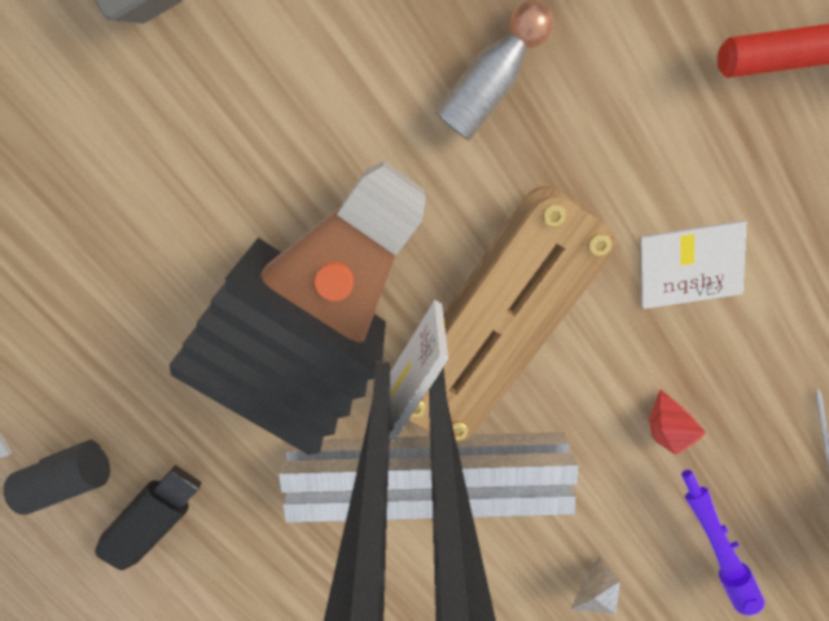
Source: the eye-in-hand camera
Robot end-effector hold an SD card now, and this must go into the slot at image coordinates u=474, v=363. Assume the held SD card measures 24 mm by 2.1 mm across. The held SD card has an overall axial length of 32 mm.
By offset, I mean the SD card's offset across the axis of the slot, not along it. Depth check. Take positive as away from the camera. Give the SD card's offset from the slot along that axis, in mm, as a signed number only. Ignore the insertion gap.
-21.5

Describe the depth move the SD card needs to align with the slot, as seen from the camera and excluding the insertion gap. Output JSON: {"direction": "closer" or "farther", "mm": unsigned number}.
{"direction": "farther", "mm": 21.5}

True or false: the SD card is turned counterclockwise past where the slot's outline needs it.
True

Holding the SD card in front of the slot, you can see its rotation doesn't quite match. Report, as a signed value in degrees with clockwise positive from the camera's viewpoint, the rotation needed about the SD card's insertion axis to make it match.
+2.7 degrees

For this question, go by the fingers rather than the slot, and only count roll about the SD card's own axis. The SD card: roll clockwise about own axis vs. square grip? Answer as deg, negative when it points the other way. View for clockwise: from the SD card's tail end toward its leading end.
29.0

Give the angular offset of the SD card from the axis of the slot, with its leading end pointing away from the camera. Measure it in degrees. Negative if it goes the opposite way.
0.0
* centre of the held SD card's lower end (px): (415, 338)
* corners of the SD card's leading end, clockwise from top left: (434, 299), (441, 303), (397, 374), (390, 371)
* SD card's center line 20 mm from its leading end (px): (416, 373)
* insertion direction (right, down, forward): [0.00, -0.39, 0.92]
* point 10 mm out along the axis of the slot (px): (477, 378)
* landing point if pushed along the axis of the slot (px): (414, 306)
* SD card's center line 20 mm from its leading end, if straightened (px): (416, 373)
